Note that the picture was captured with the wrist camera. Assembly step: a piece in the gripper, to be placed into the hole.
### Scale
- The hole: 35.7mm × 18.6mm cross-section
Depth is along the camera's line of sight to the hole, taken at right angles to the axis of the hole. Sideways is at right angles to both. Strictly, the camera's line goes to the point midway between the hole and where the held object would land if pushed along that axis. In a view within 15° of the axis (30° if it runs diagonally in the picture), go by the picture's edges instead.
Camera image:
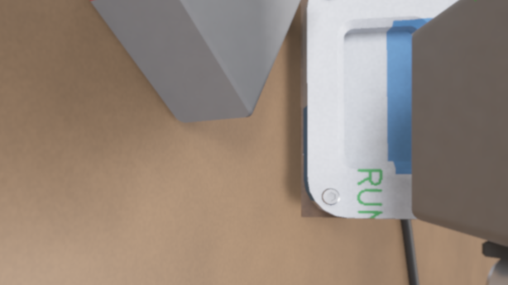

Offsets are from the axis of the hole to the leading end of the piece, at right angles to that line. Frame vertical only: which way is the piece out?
Toward the bottom
